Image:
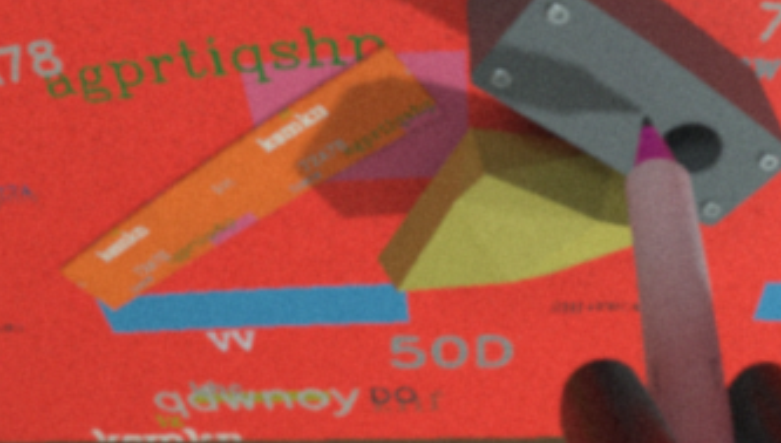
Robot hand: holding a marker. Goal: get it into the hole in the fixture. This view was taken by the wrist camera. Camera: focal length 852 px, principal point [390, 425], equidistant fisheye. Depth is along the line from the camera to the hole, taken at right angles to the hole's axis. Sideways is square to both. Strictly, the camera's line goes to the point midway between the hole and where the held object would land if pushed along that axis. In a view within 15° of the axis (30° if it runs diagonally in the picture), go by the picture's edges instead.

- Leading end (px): [645, 117]
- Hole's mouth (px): [689, 150]
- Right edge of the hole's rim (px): [721, 142]
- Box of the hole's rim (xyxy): [657, 124, 721, 176]
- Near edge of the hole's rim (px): [682, 125]
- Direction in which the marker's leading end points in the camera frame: [0.11, -0.83, 0.54]
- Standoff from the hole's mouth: 2 mm
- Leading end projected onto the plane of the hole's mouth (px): [644, 112]
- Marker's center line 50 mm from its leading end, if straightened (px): [689, 285]

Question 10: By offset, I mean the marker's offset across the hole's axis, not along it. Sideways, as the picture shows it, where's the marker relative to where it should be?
Too far left

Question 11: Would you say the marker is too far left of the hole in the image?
Yes

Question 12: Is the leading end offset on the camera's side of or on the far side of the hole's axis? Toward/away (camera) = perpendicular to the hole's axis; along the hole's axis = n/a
Camera's side

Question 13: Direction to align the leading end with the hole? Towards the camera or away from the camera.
Away
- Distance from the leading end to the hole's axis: 16 mm
